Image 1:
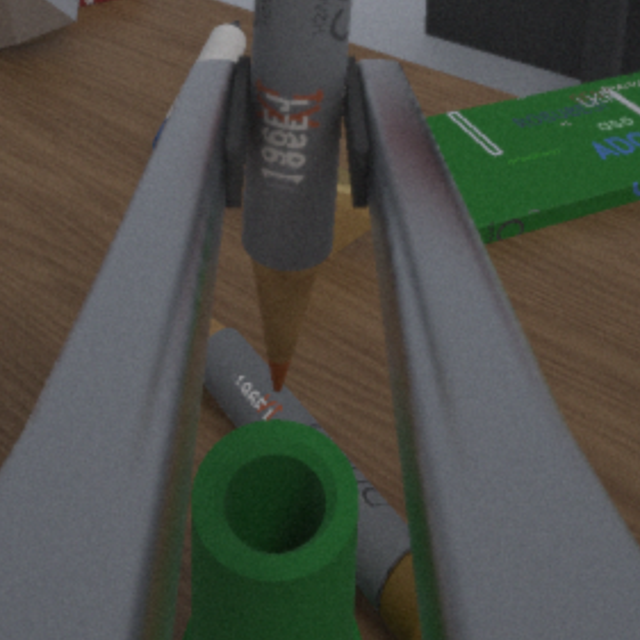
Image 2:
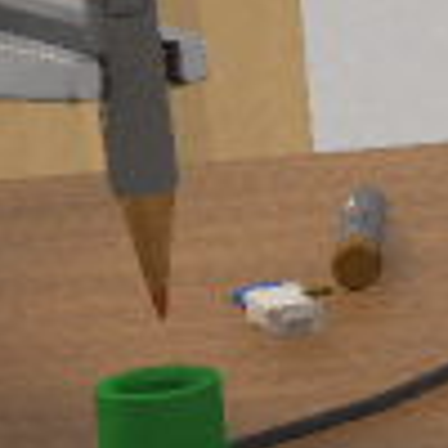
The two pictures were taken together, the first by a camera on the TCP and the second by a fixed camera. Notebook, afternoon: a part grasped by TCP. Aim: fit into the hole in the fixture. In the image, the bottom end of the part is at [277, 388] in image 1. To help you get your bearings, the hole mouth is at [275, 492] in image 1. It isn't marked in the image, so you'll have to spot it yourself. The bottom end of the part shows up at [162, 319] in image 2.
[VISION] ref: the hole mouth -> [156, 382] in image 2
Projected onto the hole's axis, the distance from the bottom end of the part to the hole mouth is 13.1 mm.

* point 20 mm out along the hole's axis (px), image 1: [277, 379]
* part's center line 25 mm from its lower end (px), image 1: [287, 243]
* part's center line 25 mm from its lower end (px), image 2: [145, 190]
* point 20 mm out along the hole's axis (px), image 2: [145, 280]
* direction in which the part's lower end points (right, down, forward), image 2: [0.13, 0.91, 0.40]
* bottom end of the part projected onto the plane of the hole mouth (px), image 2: [169, 386]
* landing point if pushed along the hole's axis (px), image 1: [276, 459]

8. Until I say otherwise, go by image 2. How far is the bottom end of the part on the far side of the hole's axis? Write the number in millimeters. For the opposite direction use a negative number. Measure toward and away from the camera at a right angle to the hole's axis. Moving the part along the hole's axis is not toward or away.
-4.7

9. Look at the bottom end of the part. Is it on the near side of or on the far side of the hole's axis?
near side

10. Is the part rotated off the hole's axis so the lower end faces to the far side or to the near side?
far side

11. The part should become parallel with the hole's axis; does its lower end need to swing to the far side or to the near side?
near side

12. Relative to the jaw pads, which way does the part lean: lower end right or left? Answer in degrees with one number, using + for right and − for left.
+3

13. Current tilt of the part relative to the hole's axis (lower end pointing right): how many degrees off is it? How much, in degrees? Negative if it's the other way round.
+2

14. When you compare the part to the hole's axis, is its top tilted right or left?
left
